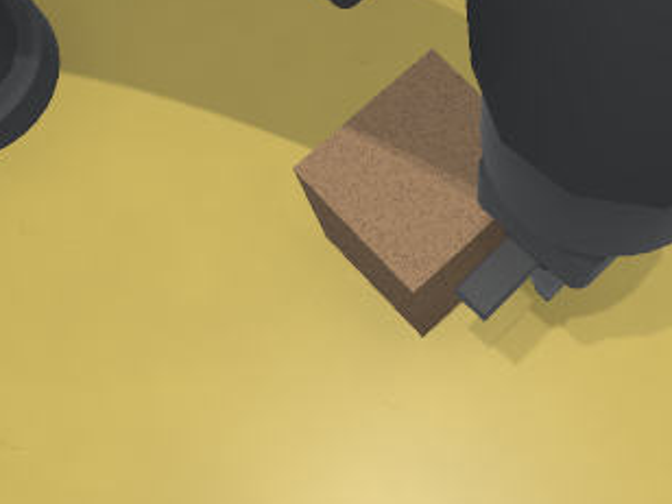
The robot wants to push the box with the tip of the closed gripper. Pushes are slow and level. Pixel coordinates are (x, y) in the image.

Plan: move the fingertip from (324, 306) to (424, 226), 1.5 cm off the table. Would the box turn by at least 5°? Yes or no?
No
